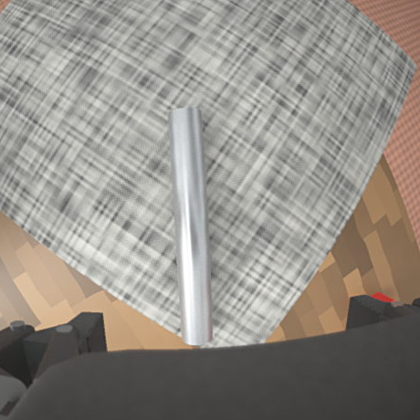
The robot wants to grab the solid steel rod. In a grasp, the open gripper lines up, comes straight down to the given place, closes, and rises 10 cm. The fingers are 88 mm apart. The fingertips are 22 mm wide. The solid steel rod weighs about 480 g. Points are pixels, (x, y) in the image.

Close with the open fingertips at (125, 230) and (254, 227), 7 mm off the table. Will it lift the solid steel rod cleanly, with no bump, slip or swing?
Yes.
